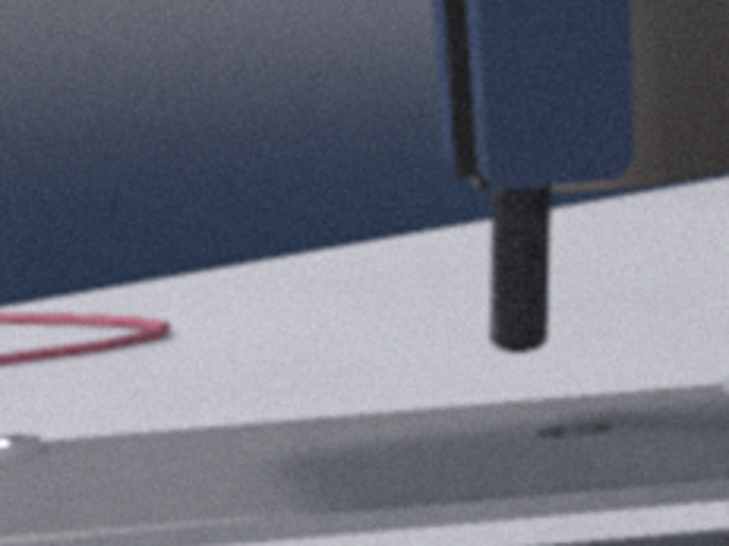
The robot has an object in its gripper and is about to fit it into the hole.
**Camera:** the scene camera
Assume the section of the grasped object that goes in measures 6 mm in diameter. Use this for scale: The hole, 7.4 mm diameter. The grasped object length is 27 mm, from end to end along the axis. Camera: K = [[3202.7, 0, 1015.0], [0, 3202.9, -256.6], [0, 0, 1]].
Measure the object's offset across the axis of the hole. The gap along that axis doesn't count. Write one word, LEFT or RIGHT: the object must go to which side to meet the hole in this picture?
RIGHT
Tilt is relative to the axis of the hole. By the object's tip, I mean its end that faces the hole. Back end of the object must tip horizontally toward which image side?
Left
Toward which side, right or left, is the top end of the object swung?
right
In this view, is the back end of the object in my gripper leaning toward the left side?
No
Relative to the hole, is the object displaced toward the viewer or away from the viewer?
Away from the viewer
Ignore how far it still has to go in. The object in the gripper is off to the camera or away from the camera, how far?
Away from the camera, 5.9 mm.
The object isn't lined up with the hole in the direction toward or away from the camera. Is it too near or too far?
Too far
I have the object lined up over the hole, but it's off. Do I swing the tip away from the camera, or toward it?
Toward the camera.
